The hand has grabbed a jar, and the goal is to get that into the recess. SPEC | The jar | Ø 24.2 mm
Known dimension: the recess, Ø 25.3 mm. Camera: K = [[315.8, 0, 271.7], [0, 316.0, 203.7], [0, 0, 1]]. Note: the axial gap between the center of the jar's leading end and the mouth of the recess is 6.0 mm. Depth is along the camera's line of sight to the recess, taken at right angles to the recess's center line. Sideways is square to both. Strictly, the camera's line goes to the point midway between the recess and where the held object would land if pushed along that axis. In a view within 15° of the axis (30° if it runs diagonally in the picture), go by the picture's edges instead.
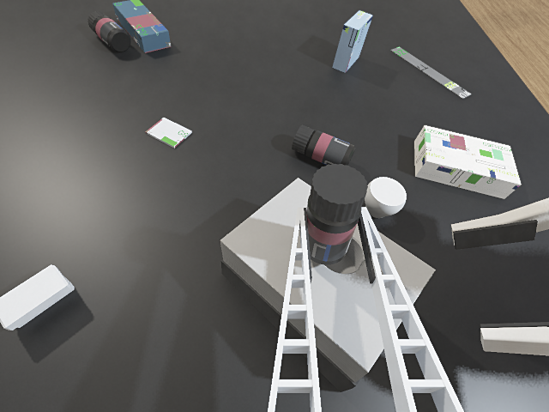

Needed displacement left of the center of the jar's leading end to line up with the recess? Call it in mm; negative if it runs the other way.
-9.6
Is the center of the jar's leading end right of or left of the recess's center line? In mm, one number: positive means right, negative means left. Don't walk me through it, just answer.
-9.6
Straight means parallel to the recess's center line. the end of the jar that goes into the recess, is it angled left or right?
right
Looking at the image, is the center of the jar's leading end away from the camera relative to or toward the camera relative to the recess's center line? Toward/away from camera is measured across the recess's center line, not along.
Toward
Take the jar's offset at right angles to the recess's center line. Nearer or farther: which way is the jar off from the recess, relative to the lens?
Nearer
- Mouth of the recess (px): x=341, y=252
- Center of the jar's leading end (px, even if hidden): x=324, y=246
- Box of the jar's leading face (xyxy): [305, 231, 342, 263]
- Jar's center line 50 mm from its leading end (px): x=339, y=183
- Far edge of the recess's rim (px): x=347, y=234
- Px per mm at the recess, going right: 1.9
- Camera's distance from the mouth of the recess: 18.2 cm
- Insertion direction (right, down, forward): [-0.04, 0.63, 0.78]
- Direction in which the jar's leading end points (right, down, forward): [0.00, 0.63, 0.78]
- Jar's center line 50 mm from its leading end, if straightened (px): x=344, y=183
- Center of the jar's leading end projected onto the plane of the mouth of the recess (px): x=322, y=252
